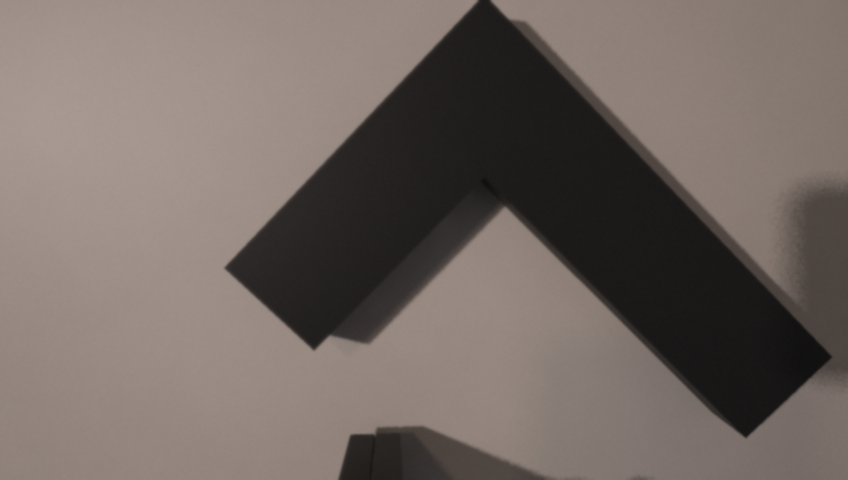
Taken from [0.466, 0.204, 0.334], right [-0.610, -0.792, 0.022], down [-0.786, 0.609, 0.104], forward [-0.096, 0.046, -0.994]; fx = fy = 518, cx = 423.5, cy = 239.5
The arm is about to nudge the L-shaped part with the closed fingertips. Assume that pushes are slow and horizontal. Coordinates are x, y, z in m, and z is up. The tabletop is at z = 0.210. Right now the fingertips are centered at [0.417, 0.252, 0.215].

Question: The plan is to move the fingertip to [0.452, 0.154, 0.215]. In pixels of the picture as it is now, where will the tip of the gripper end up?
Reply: [625, 101]

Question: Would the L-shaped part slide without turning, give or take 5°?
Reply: No
